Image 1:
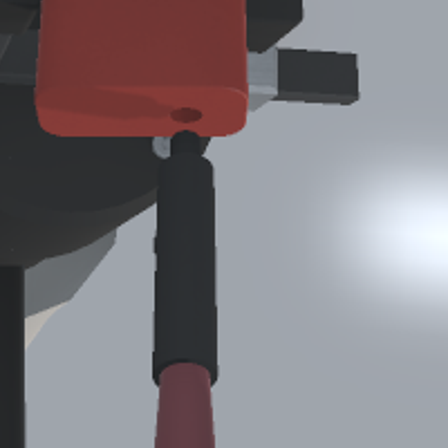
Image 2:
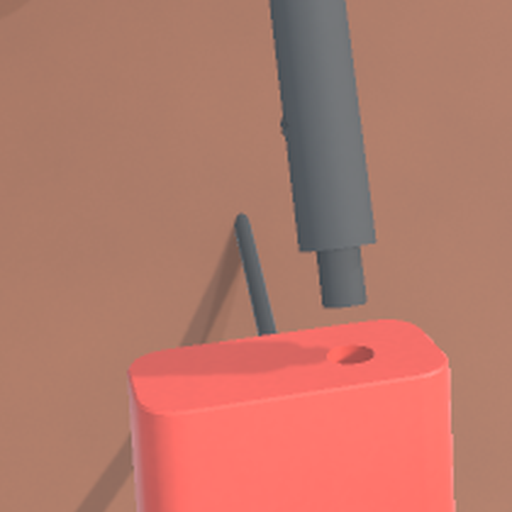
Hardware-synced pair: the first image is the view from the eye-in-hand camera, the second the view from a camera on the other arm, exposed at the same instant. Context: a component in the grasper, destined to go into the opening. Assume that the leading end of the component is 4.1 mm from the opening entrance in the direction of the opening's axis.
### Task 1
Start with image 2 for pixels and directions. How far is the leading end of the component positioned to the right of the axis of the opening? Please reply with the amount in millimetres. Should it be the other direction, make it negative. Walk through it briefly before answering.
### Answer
Tip at (345, 305), opening at (350, 354)
Gap along the axis ≈ 4.1 mm
Pushed straight in, it lands at (347, 350)
Its miss has a component of 3.2 px to the left
Scale that way ≈ 11.29 px/mm
Offset = 3.2 / 11.29 = 0.3 mm
Answer: -0.3
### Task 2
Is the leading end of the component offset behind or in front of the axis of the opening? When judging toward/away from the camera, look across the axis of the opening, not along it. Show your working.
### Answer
Image 2: tip at (345, 305), opening at (350, 354)
Image 1: tip at (186, 140), opening at (186, 115)
Let g be the gap along the axis, d the offset away from image 2's camera, and s the offset to the right in image 2
s ≈ -0.3 mm
In image 2 it looks 4.2 mm out along the axis: 0.93 g + 0.38 d = 4.2
In image 1 it looks 3.1 mm out along the axis: 0.89 g - 0.43 d + 0.12 s = 3.1
Solving: g = 4.1 mm, d = 1.1 mm
Answer: Behind
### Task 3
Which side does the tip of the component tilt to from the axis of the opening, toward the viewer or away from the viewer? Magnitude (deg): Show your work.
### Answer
If it were straight, the component would be seen about 70° from end-on
It's seen about 86° from end-on
Its back end leans 86 - 70 = 16° away from the viewer, so its tip points toward the viewer
Answer: 16° toward
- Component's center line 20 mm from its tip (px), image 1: (185, 271)
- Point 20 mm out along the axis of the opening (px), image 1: (186, 264)
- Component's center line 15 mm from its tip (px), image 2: (324, 137)
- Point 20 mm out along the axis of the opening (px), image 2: (340, 132)
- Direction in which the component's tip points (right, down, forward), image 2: [0.12, 0.98, -0.15]
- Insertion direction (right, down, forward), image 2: [0.05, 0.99, 0.13]
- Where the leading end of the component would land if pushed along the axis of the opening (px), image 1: (186, 111)
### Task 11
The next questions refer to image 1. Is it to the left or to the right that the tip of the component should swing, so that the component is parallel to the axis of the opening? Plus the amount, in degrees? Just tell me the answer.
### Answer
0°
